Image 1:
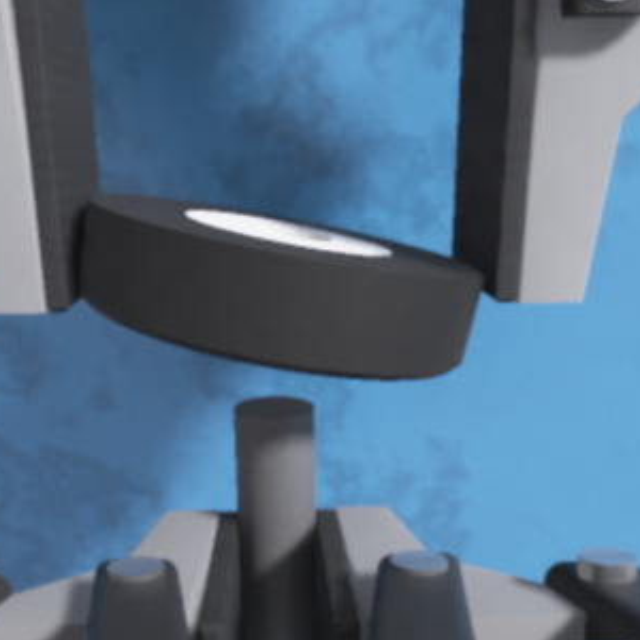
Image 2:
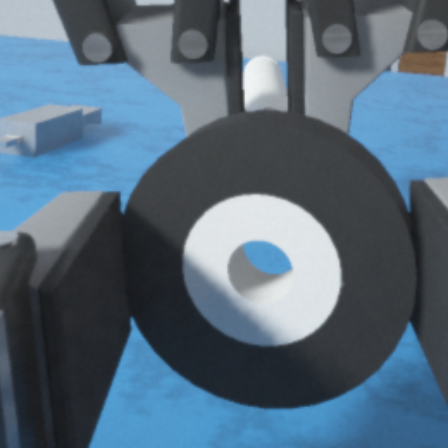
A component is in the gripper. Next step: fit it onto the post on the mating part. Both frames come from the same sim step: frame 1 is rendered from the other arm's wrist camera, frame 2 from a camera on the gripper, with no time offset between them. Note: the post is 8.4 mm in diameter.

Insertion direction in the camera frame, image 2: [0.00, -0.21, 0.98]
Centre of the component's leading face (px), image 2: x=273, y=245
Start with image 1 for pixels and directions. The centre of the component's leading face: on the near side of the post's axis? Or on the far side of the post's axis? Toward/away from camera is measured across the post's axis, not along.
Far side
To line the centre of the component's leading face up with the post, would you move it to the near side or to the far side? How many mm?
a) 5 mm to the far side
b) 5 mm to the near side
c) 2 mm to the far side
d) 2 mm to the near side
b
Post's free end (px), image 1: x=274, y=406
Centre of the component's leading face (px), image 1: x=272, y=324
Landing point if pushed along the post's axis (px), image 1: x=273, y=394
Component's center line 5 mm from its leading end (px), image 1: x=281, y=277
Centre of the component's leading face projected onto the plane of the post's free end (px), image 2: x=272, y=226
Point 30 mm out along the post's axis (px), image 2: x=276, y=280
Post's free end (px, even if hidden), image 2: x=270, y=198
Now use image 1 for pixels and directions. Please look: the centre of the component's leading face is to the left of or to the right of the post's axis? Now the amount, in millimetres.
0 mm
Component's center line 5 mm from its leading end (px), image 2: x=266, y=258
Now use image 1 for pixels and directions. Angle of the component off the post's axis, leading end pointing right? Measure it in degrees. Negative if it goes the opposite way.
-12
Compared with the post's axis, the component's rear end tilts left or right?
Right
